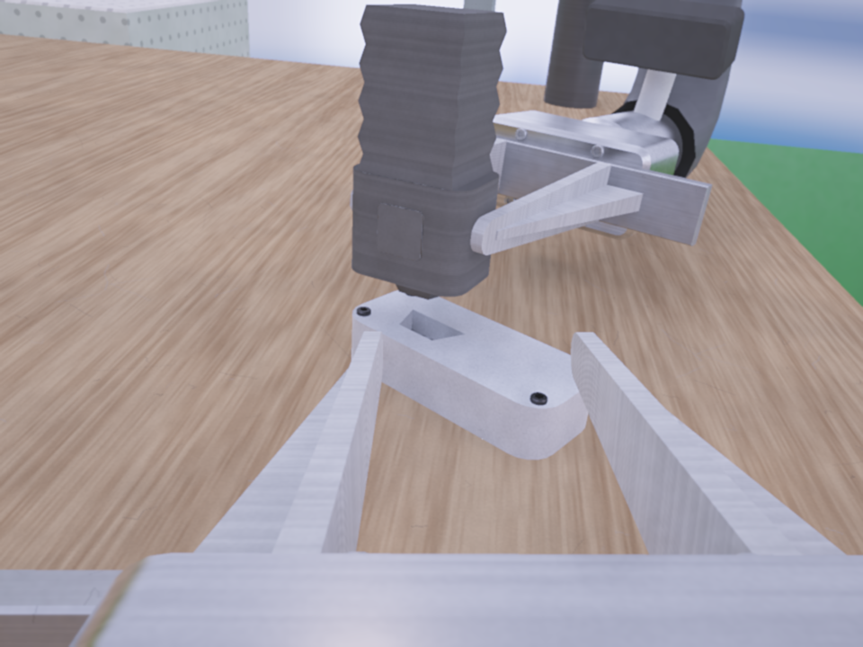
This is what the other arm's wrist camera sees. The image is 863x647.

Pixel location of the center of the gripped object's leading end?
[419, 291]
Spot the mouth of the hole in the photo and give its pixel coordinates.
[427, 326]
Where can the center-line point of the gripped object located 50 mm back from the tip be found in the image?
[428, 136]
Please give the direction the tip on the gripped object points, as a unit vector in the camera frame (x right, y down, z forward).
[-0.06, 0.89, 0.45]
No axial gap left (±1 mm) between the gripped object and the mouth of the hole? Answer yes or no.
No
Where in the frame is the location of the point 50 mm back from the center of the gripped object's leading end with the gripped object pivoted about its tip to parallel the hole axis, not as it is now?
[430, 137]
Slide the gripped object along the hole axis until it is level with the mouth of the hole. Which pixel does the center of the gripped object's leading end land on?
[416, 326]
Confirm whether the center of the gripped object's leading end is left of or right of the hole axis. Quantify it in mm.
Left, 3.4 mm
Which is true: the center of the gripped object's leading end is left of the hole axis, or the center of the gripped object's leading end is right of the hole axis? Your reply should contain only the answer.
Left
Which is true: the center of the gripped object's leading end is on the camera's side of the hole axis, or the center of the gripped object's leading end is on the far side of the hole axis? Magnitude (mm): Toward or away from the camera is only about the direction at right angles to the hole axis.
Camera's side, 0.5 mm
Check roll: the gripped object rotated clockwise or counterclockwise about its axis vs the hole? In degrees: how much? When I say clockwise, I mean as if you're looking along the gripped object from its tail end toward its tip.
Counterclockwise, 13°
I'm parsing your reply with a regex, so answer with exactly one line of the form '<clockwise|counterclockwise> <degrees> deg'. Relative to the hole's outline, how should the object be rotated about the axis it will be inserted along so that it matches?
clockwise 13 deg
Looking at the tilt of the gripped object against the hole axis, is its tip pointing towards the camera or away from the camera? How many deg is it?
Towards, 1°
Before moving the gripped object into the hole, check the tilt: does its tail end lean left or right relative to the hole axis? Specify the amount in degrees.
Left, 1°
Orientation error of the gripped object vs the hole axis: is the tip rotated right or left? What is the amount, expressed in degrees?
Right, 1°
